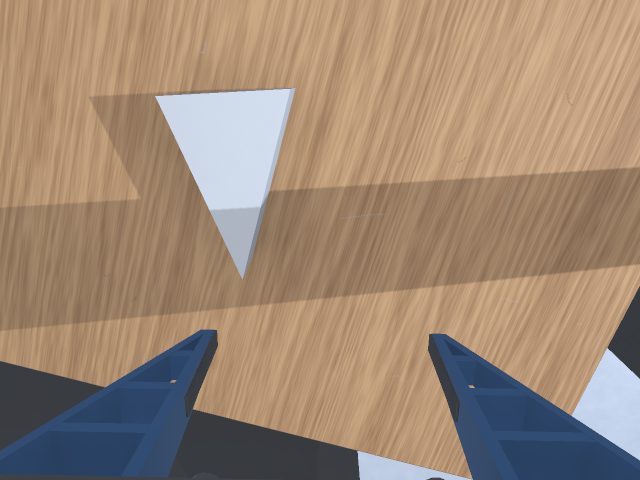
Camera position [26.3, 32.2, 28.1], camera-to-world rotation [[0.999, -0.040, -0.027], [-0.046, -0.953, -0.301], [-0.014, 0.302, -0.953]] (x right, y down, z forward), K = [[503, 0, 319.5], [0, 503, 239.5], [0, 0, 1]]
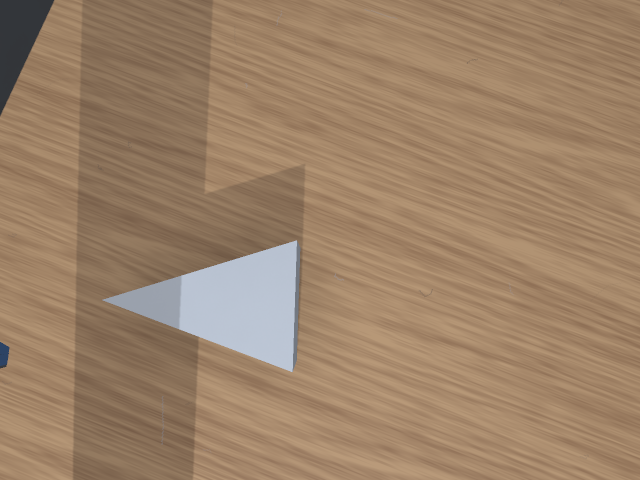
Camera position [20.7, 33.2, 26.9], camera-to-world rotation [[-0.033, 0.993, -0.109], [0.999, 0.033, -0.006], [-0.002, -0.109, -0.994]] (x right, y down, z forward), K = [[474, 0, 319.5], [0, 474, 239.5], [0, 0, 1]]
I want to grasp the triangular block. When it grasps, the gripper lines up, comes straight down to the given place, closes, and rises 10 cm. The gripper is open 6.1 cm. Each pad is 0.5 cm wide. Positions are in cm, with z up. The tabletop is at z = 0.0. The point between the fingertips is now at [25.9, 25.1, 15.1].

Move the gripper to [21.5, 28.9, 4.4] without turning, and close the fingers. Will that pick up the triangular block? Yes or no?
No

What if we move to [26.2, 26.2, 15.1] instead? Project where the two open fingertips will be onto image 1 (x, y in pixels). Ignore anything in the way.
[223, 303] and [439, 306]

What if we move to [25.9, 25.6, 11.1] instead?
[238, 272] and [407, 275]
